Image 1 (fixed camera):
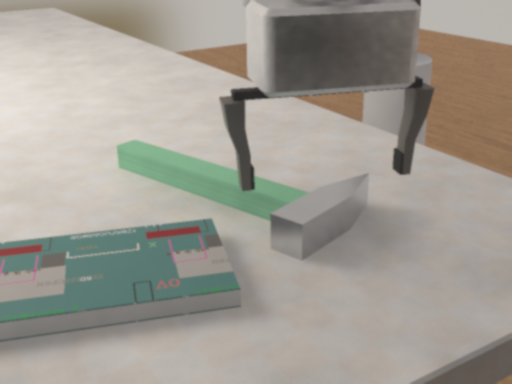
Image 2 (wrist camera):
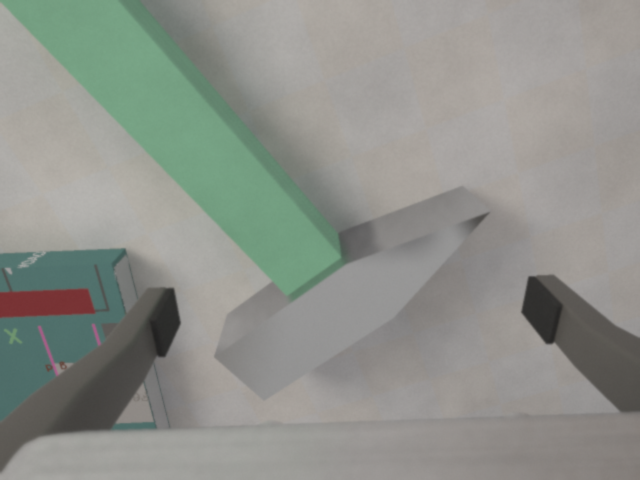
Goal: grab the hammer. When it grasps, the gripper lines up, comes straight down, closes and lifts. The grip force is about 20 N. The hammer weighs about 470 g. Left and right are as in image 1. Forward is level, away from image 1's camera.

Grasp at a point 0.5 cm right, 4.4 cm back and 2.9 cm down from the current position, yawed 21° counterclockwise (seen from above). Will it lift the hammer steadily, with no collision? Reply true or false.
false
